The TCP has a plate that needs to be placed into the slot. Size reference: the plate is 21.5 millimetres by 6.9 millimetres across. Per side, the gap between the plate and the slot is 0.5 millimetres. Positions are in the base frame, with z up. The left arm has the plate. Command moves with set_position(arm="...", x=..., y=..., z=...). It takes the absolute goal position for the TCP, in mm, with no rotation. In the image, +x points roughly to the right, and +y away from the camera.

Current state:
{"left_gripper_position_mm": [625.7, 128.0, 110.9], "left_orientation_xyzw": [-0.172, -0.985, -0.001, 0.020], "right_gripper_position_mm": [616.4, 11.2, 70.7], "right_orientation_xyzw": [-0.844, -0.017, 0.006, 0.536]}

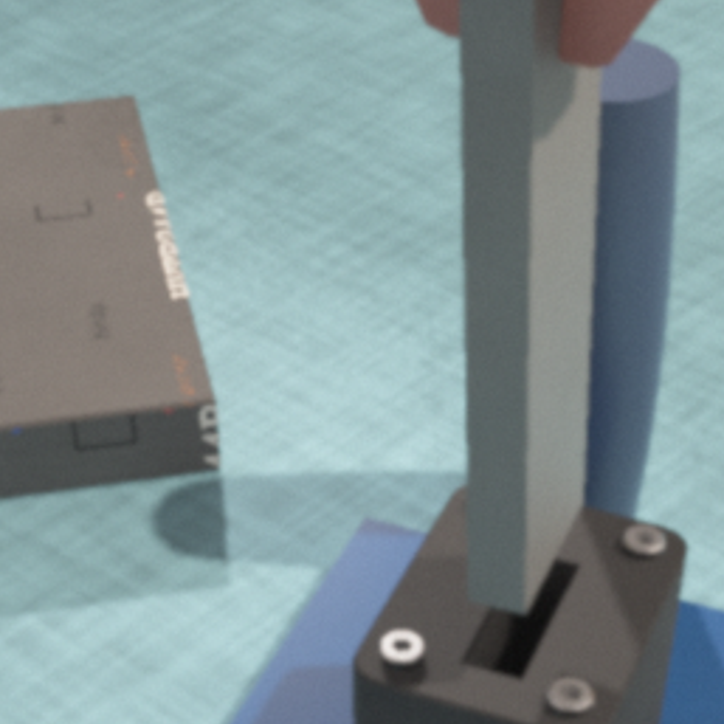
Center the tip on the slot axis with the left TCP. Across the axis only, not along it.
set_position(arm="left", x=625.7, y=127.9, z=110.9)
